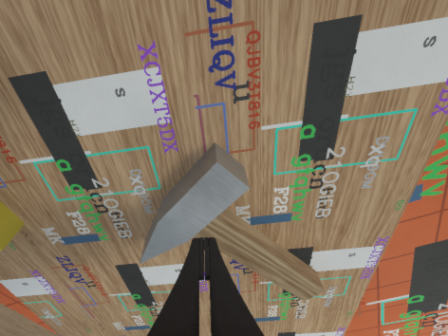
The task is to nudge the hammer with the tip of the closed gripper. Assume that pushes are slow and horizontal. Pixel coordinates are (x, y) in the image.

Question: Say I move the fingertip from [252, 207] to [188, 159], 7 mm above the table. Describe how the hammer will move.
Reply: It slides, and turns counterclockwise by about 45° (seen from above).
